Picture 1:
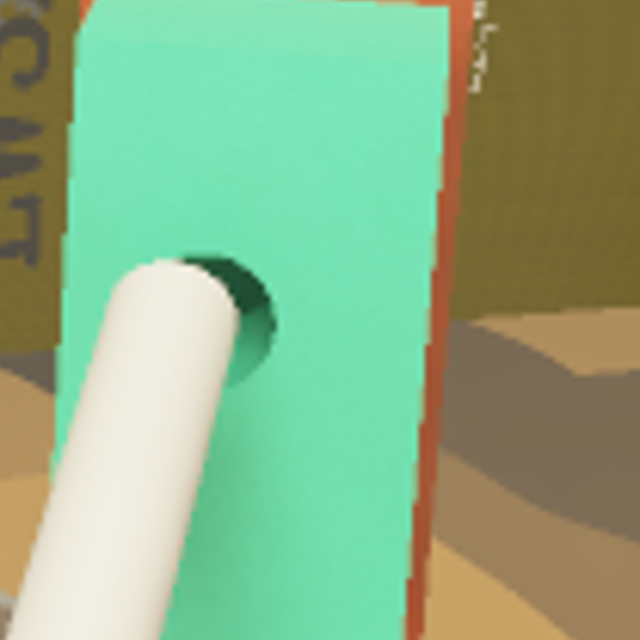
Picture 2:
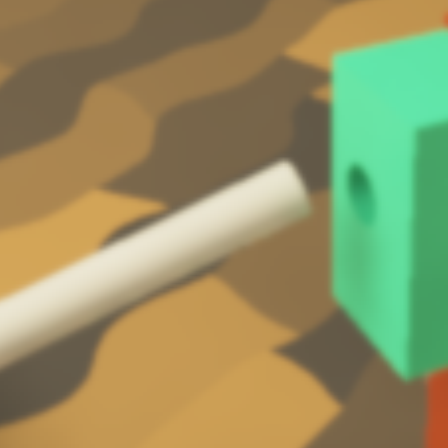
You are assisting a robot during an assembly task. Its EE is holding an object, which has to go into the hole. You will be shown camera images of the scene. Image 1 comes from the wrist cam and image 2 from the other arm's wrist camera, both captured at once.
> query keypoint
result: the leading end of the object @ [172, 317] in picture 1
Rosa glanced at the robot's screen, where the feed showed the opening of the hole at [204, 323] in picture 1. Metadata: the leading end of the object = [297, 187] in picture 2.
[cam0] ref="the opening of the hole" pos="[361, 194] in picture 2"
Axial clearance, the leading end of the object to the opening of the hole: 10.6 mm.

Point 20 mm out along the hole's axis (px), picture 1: [183, 405]
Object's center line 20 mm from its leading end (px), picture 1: [127, 481]
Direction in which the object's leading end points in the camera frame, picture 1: [0.08, -0.49, 0.87]
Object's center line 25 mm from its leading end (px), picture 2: [156, 257]
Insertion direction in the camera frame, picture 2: [0.90, -0.23, 0.36]
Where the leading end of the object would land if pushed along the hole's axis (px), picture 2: [356, 172]
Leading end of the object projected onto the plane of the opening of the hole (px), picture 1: [184, 276]
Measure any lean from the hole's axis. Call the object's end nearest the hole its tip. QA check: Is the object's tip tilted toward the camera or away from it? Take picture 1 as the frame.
The tip is tilted 17° toward the camera.
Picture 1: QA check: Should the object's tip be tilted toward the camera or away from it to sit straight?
The tip should be tilted 17° away from the camera.
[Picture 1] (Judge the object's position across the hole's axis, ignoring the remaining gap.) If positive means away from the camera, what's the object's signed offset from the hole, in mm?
-3.0 mm
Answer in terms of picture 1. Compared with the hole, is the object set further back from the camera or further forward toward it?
Further forward
